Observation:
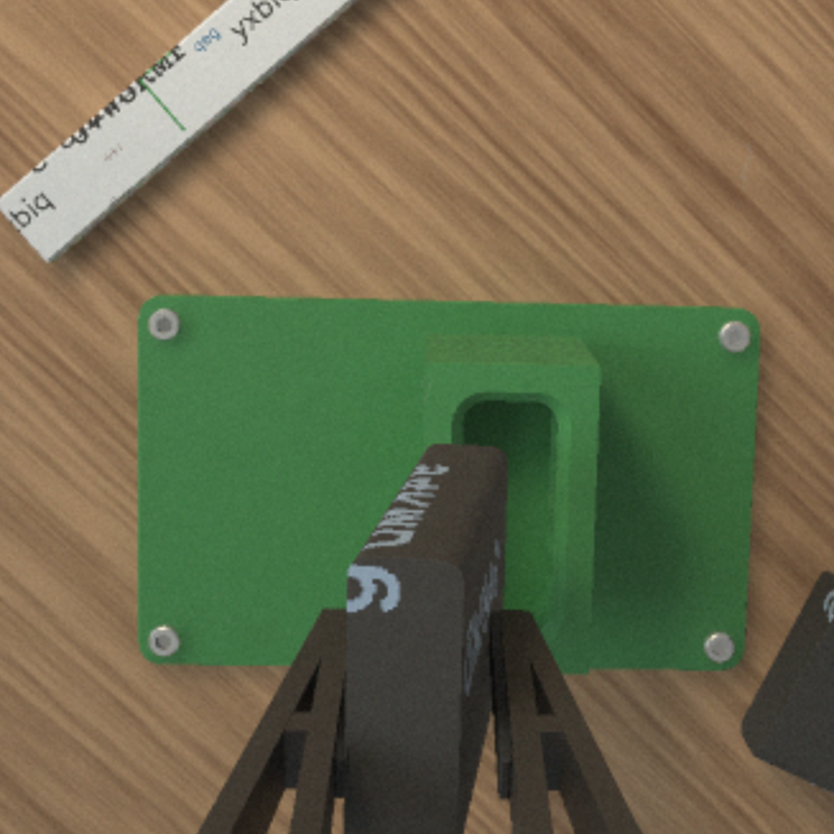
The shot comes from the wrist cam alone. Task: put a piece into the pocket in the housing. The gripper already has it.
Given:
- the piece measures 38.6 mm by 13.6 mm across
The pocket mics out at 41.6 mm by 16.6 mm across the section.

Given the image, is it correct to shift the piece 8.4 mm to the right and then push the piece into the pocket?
Not yet. Swing the piece's rear end 8.7 degrees to the right, pivoting on its leading end. Then make that move, and slide it straight in.

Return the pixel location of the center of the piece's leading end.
[462, 562]

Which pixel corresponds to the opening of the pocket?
[508, 521]

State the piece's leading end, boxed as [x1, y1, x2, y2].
[418, 442, 508, 682]

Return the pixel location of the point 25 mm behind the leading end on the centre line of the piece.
[438, 624]

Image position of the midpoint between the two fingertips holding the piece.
[426, 626]

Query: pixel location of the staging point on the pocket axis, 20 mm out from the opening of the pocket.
[515, 561]

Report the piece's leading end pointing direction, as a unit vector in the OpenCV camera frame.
[0.12, -0.09, 0.99]

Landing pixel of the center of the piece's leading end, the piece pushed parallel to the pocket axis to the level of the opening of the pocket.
[460, 530]

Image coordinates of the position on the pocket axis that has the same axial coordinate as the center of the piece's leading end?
[514, 553]

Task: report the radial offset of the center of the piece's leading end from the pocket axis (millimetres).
8.4
